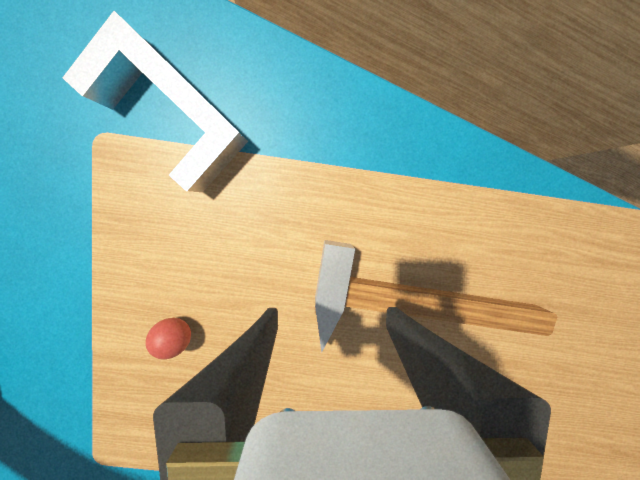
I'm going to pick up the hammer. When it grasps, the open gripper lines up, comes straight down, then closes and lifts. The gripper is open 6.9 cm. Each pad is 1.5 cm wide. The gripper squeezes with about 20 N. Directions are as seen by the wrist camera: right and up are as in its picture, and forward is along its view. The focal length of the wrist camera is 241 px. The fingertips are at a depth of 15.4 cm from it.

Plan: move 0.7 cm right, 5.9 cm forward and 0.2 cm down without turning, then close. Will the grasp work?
No

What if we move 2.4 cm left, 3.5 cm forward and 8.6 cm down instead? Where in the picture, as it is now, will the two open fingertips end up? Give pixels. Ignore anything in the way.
[255, 413] and [343, 412]

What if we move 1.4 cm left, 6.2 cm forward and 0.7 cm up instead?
[274, 287] and [351, 287]
